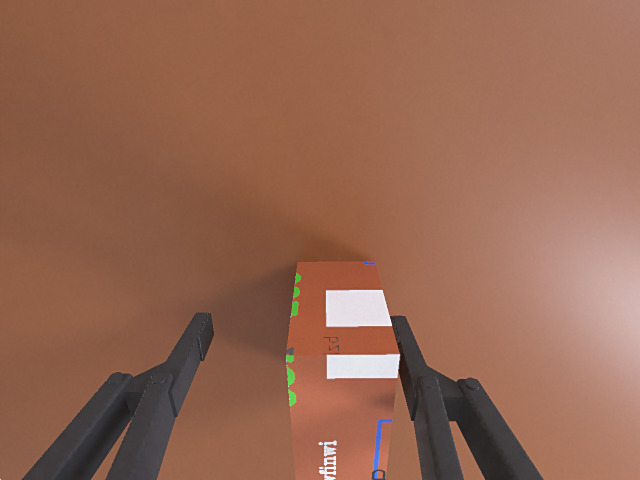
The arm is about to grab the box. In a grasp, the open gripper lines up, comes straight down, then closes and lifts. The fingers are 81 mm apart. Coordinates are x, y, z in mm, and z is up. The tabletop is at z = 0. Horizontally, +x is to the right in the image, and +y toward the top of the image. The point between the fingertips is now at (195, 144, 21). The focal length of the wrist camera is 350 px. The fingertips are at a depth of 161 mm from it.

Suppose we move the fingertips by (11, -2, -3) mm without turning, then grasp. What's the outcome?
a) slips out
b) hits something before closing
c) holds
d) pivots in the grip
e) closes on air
c

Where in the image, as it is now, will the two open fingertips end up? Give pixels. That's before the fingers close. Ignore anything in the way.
(238, 323) and (410, 325)

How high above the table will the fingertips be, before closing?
19 mm
